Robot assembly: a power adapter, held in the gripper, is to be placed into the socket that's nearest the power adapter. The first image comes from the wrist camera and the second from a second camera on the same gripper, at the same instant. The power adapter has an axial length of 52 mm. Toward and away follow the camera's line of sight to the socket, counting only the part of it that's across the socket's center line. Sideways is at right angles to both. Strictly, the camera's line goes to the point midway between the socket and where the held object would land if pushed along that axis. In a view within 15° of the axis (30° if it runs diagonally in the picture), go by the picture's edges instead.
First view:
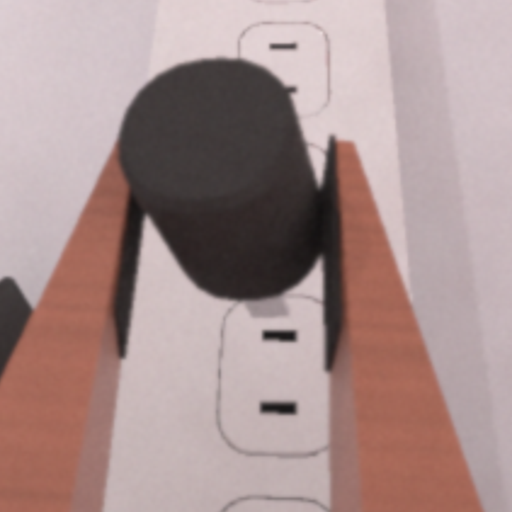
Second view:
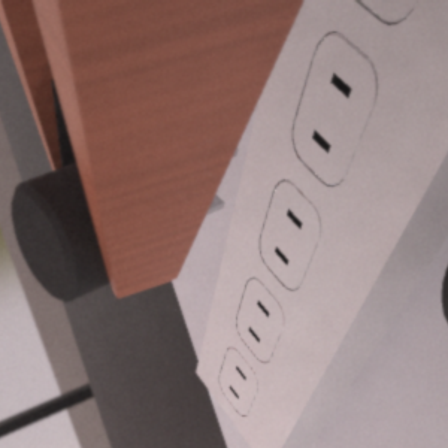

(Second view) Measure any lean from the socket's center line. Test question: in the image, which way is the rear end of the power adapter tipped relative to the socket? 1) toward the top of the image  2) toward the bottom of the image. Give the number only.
2
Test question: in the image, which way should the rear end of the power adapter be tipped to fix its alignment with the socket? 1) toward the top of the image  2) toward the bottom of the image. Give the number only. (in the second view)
1
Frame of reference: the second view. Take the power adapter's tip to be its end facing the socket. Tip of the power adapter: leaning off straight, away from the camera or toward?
Away
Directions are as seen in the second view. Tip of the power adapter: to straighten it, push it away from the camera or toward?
Toward
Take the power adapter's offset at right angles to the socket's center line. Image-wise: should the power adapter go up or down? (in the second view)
Up
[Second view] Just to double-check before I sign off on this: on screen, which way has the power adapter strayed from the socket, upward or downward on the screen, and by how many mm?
Downward, 3.9 mm
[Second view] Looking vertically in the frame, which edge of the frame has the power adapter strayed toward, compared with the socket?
The bottom edge
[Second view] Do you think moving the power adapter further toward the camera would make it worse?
No
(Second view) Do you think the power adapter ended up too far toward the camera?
No
